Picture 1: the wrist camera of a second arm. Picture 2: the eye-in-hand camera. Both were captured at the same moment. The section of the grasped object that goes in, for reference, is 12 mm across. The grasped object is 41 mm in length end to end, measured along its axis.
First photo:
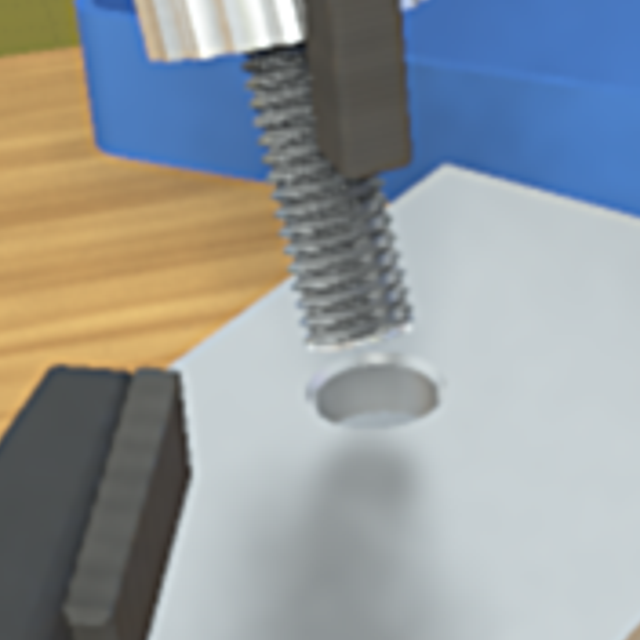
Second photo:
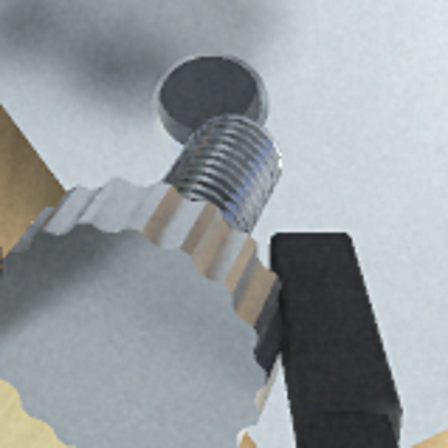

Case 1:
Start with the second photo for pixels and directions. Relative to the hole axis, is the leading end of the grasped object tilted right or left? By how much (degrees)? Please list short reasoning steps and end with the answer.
Leading end at (236, 155)
30 mm back along its center line: (157, 289)
If it were straight, that would be at (258, 289)
The difference has a component of 100.4 px left
At about 9.8 px/mm, that's 100.4 / 9.8 = 10.2 mm
Its back end leans asin(10.2 / 30) = 20° that way, so its leading end points right
Answer: 20° right
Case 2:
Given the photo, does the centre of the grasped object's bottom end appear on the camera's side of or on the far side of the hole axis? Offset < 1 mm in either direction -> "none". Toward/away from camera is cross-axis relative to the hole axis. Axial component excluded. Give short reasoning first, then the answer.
The second photo: leading end at (236, 155), hole at (209, 107)
The first photo: leading end at (361, 334), hole at (376, 389)
Let g be the gap along the axis, d the offset away from the second photo's camera, and s the offset to the right in the second photo
s ≈ 2.4 mm
In the second photo it looks 6.3 mm out along the axis: 0.42 g + 0.91 d - 0.02 s = 6.3
In the first photo it looks 5.9 mm out along the axis: 0.84 g - 0.27 d - 0.47 s = 5.9
Solving: g = 9.2 mm, d = 2.7 mm
Answer: far side
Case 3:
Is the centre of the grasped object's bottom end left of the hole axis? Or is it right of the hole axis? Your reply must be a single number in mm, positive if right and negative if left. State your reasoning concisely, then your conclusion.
Leading end at (236, 155), hole at (209, 107)
Gap along the axis ≈ 9.2 mm
Pushed straight in, it lands at (231, 123)
Its miss has a component of 18.9 px right
Scale that way ≈ 7.77 px/mm
Offset = 18.9 / 7.77 = 2.4 mm
Answer: 2.4
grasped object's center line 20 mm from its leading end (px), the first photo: (317, 147)
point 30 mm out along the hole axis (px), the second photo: (225, 224)
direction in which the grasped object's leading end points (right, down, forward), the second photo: [0.34, -0.44, 0.83]
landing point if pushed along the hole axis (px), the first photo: (366, 408)
